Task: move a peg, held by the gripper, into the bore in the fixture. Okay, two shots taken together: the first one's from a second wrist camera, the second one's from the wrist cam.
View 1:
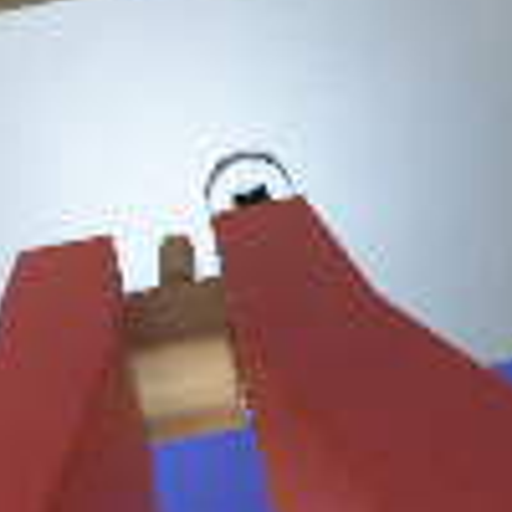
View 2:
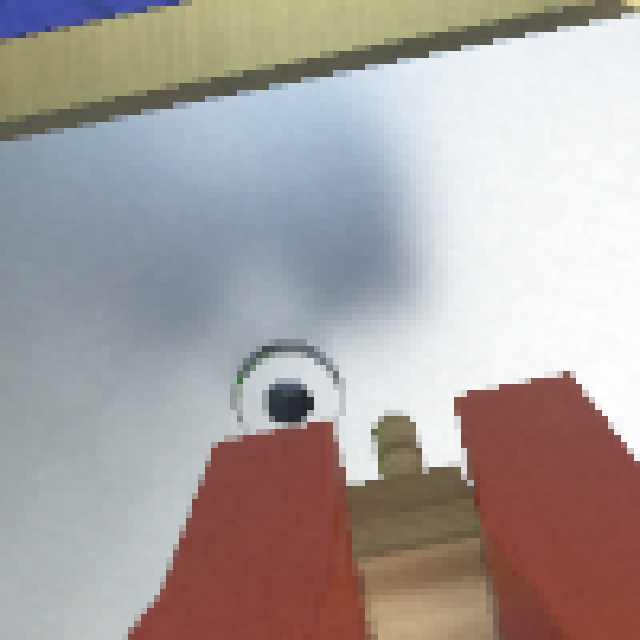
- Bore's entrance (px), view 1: x=250, y=199
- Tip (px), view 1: x=176, y=249
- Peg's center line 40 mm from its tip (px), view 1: x=187, y=390
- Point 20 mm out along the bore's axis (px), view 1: x=267, y=249
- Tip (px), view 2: x=394, y=433
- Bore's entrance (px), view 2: x=288, y=402
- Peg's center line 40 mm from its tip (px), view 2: x=430, y=607
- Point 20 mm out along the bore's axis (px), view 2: x=286, y=468
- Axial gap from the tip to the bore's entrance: 14.8 mm
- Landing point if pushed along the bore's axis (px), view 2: x=388, y=386
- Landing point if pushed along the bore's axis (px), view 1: x=171, y=212

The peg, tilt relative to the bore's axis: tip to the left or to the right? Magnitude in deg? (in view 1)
Right, 1.0°

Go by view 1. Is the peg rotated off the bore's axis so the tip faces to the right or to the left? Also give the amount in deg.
Right, 1.0°

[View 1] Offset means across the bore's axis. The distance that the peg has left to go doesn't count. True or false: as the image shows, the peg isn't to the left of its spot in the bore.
False

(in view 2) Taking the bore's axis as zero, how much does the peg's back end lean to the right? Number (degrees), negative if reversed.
1.0

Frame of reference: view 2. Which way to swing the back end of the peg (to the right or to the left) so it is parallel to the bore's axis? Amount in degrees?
Left, 1.0°
